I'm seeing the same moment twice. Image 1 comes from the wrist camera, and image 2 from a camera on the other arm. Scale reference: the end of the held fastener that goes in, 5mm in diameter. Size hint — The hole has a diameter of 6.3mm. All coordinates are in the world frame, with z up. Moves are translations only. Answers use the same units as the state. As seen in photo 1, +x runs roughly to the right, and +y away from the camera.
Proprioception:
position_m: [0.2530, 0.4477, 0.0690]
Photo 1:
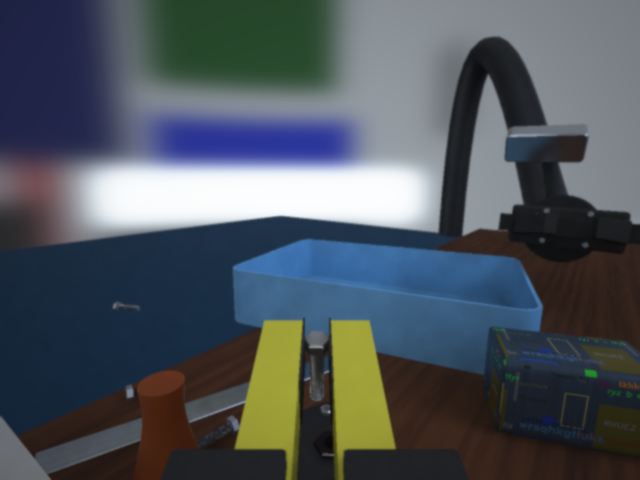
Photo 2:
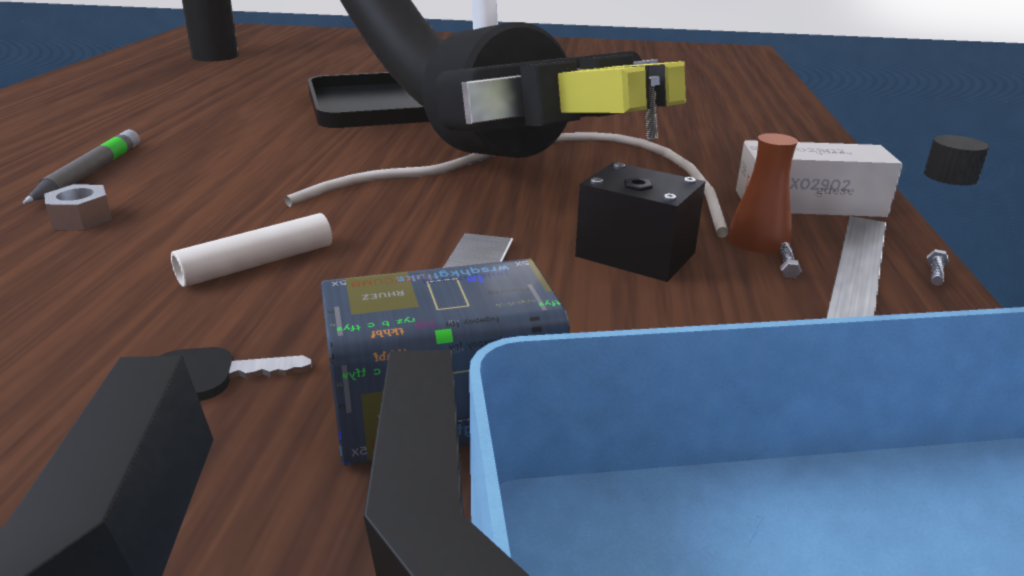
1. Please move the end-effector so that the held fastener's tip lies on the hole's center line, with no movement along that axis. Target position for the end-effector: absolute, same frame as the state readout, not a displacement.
[0.2584, 0.4478, 0.0690]
